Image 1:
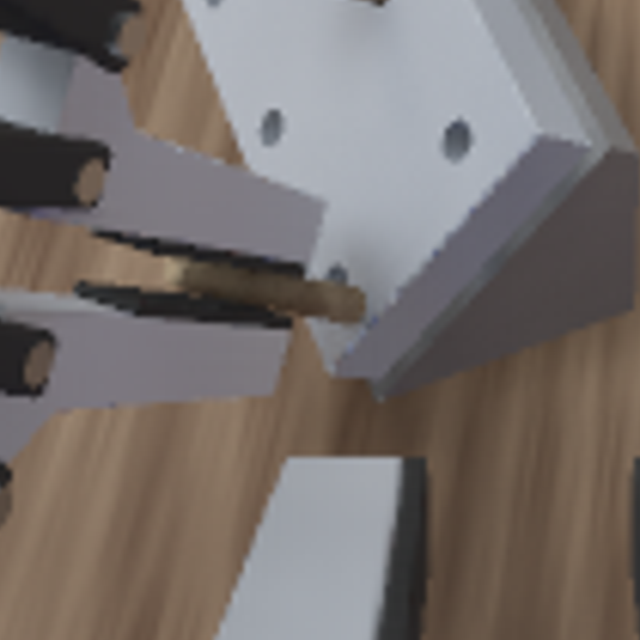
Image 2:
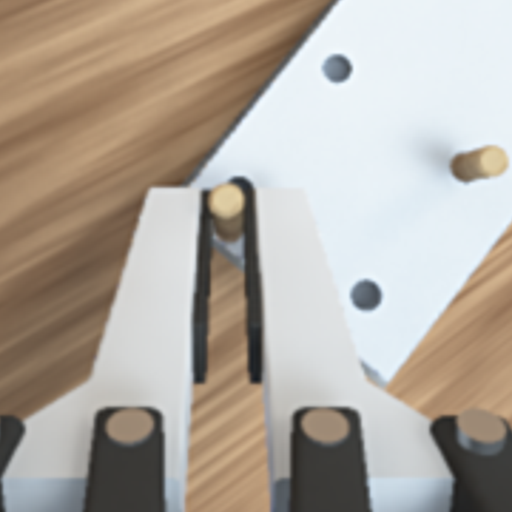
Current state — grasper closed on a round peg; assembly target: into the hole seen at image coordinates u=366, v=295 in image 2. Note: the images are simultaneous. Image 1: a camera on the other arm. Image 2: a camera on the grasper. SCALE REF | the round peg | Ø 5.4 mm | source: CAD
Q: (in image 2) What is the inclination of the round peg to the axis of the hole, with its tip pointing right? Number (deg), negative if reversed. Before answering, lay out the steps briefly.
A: Tip at (229, 229)
20 mm back along its center line: (227, 208)
If it were straight, that would be at (220, 232)
The difference has a component of 6.6 px right
At about 6.14 px/mm, that's 6.6 / 6.14 = 1.1 mm
Its rear end leans asin(1.1 / 20) = 3° that way, so its tip points left
Answer: -3

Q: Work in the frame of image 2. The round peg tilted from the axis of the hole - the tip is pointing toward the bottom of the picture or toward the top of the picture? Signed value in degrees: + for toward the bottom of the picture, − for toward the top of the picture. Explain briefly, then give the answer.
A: Tip at (229, 229)
20 mm back along its center line: (227, 208)
If it were straight, that would be at (220, 232)
The difference has a component of 23.9 px toward the top of the picture
At about 6.25 px/mm, that's 23.9 / 6.25 = 3.8 mm
Its rear end leans asin(3.8 / 20) = 11° that way, so its tip points toward the bottom of the picture
Answer: 11

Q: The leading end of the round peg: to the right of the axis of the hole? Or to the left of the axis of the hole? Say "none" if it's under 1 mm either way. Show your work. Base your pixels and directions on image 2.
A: Tip at (229, 229), hole at (366, 295)
Gap along the axis ≈ 0.5 mm
Pushed straight in, it lands at (229, 229)
Its miss has a component of 135.9 px left
Scale that way ≈ 5.42 px/mm
Offset = 135.9 / 5.42 = 25.1 mm
Answer: left

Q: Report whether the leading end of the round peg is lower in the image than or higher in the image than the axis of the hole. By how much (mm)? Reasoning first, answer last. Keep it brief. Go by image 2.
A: Tip at (229, 229), hole at (366, 295)
Gap along the axis ≈ 0.5 mm
Pushed straight in, it lands at (229, 229)
Its miss has a component of 65.6 px toward the top of the picture
Scale that way ≈ 5.52 px/mm
Offset = 65.6 / 5.52 = 11.9 mm
Answer: higher, 11.9 mm

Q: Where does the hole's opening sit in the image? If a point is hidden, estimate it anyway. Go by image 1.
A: (456, 141)

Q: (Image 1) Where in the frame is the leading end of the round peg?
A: (359, 307)

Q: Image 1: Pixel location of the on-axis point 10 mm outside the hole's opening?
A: (397, 128)

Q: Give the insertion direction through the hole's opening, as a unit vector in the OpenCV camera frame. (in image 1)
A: [0.72, 0.13, 0.68]

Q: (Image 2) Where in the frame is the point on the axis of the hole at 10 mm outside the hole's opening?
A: (372, 302)

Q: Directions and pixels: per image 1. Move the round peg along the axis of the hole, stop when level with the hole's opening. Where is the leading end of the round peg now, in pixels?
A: (362, 308)

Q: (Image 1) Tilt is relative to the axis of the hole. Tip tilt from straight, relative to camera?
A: 11° toward the camera.

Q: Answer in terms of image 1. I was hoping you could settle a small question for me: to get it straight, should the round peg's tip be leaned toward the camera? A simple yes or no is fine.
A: No
